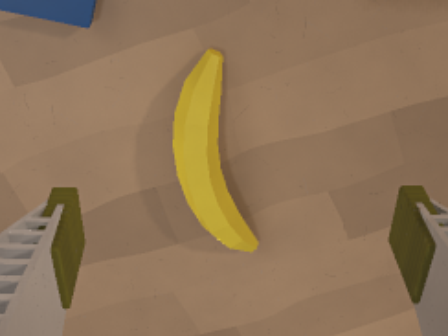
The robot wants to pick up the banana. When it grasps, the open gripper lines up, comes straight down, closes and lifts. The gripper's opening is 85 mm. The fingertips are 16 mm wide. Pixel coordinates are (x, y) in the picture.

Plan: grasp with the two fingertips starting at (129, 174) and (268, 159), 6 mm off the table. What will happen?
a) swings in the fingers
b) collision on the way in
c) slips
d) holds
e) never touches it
d
